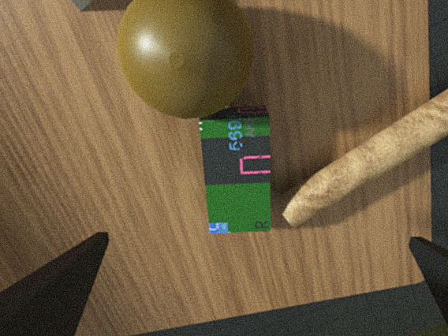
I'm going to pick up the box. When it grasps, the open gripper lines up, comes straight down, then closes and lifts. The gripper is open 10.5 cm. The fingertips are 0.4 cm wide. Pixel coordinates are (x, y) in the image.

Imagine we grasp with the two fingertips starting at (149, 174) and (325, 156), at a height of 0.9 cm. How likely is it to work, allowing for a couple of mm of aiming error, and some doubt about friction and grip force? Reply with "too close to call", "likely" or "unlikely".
likely
